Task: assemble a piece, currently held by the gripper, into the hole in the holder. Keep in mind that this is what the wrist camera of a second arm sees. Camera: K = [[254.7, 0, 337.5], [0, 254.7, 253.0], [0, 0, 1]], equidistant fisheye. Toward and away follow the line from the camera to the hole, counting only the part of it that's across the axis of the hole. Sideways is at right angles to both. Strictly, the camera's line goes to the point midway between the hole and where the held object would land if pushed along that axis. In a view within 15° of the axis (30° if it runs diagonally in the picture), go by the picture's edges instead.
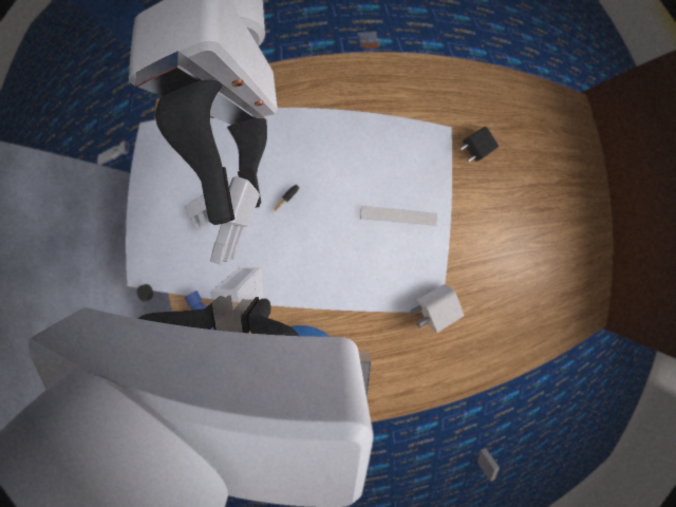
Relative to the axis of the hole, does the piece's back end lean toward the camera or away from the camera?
away
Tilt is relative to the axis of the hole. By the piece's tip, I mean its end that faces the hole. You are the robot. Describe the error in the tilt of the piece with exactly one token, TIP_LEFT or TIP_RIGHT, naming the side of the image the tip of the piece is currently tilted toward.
TIP_LEFT
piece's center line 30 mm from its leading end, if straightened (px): (220, 197)
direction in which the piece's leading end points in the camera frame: [-0.32, 0.95, 0.01]
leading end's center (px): (223, 260)
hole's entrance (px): (238, 277)
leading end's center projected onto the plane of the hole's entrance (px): (224, 276)
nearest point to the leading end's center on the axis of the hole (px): (237, 261)
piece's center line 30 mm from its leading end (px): (242, 200)
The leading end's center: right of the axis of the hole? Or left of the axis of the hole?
left
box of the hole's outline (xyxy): [219, 268, 254, 289]
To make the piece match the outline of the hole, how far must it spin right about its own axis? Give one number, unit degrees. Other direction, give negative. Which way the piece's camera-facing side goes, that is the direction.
-7
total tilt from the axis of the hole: 21 degrees
